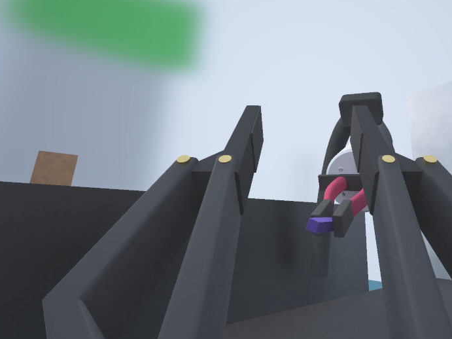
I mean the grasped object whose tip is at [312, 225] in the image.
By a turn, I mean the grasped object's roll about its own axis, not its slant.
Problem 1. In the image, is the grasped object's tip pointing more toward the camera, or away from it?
Toward

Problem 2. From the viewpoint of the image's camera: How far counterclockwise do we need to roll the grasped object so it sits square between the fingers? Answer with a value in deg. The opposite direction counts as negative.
+19

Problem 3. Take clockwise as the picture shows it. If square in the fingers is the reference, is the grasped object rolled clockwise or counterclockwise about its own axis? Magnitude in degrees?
Clockwise, 19 degrees

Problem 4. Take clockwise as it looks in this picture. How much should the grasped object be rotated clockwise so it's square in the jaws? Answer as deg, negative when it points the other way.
-19

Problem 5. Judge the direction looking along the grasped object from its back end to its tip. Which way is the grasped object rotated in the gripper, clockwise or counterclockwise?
Counterclockwise
